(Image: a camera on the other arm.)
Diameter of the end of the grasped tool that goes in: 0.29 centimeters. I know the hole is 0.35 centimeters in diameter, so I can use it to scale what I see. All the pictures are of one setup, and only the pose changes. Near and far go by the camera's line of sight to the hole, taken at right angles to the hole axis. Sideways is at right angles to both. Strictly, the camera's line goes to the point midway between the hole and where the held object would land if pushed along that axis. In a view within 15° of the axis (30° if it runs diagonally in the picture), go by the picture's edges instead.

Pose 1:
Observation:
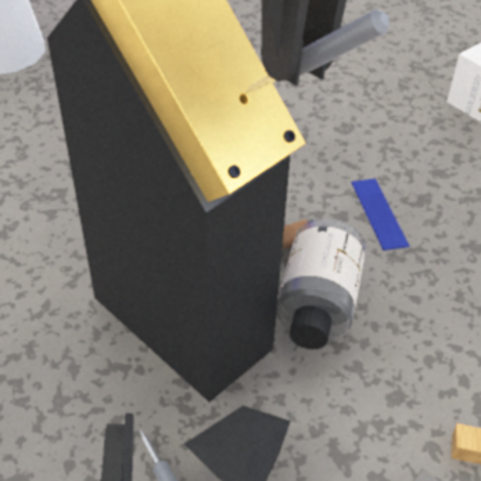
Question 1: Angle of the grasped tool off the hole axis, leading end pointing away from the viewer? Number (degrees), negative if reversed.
-8
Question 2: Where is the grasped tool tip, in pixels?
(246, 91)

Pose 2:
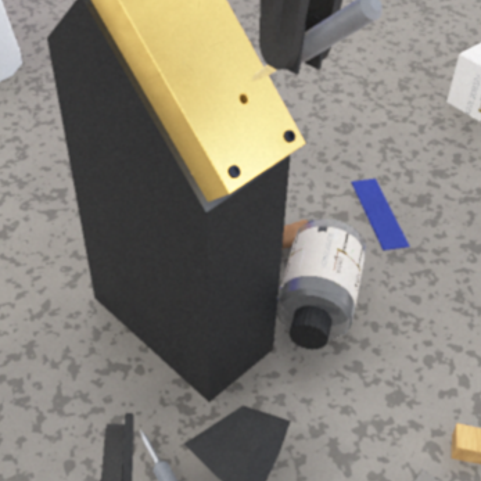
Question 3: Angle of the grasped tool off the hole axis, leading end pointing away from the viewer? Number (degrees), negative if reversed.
0
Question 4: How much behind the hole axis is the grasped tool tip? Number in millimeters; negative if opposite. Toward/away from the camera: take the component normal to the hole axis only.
-3.6
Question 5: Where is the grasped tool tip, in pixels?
(251, 80)

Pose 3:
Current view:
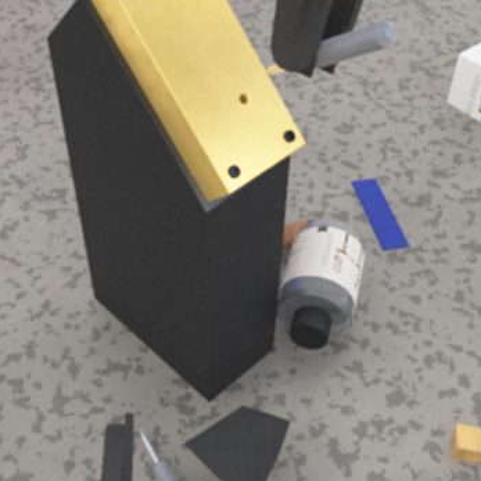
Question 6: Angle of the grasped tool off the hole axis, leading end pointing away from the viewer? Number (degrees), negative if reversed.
5
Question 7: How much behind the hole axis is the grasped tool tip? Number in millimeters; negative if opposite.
4.0
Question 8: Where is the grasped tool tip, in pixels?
(264, 72)

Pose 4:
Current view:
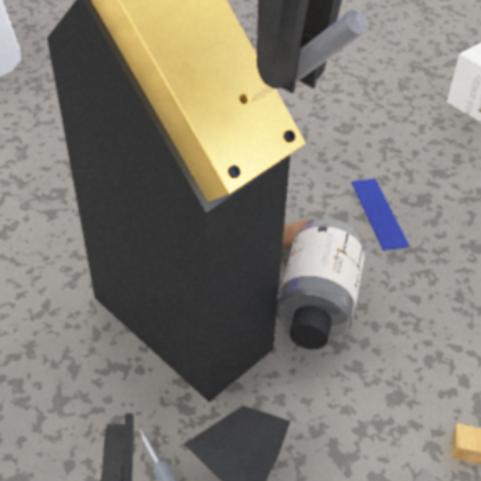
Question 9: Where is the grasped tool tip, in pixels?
(251, 101)

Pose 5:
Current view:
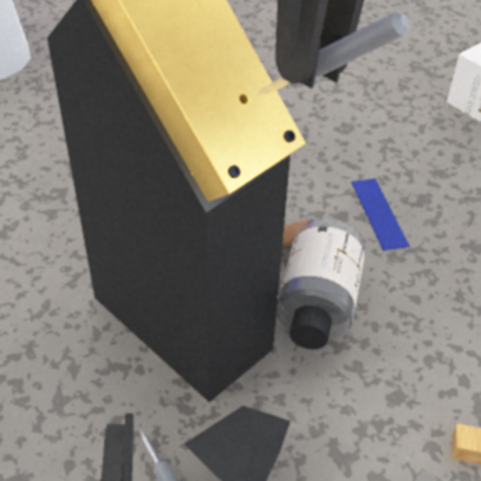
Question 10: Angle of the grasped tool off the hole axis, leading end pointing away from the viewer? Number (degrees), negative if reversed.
-11
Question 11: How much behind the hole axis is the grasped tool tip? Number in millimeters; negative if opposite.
0.9
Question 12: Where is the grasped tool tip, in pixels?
(256, 94)

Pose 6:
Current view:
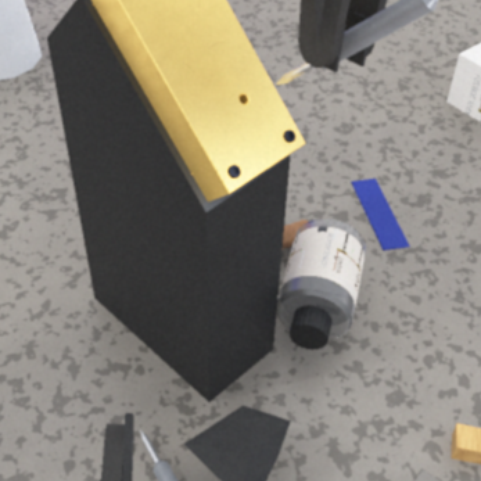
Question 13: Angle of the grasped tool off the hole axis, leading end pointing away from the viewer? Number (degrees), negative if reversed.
-15
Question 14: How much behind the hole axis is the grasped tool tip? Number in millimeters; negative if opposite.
5.6
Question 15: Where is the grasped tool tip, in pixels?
(276, 84)

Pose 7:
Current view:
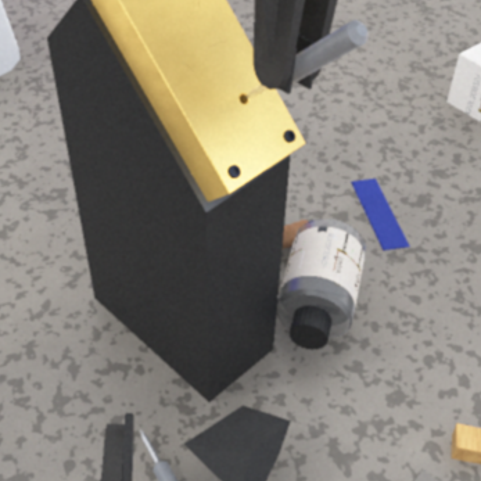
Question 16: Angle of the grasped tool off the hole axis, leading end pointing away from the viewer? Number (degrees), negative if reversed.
0
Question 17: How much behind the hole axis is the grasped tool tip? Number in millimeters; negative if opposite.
0.0
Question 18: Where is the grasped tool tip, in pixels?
(246, 97)

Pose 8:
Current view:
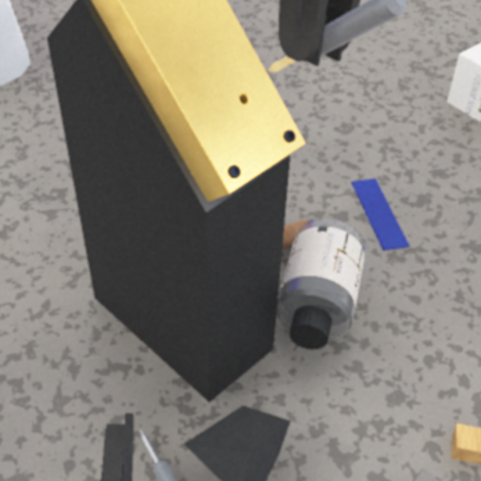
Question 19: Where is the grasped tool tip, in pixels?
(268, 71)
